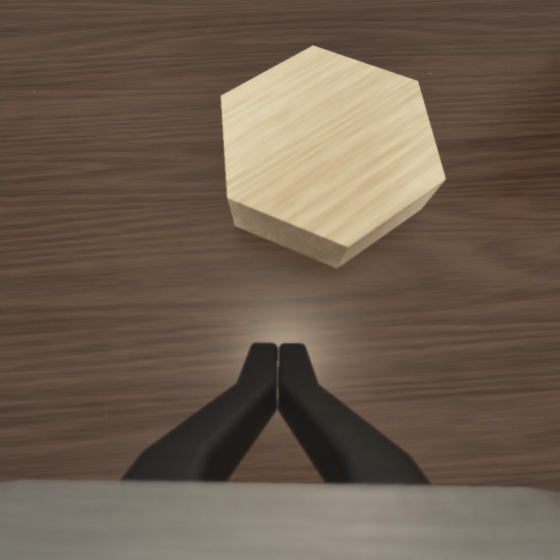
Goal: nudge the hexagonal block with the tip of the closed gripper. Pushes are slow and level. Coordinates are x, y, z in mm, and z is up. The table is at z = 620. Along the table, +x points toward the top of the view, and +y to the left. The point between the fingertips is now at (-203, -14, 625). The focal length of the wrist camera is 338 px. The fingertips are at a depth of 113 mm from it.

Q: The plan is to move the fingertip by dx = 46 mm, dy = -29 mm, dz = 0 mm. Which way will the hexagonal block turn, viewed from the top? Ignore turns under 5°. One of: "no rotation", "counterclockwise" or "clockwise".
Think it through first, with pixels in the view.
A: The push goes from (278, 358) to (356, 231).
In the view, it goes mostly up.
The center of mass is at (324, 154). Projected to the push's height, it's at (322, 163).
The push's line passes right of the center of mass.
Pushing up, right of the center of mass, turns it counterclockwise.
Answer: counterclockwise
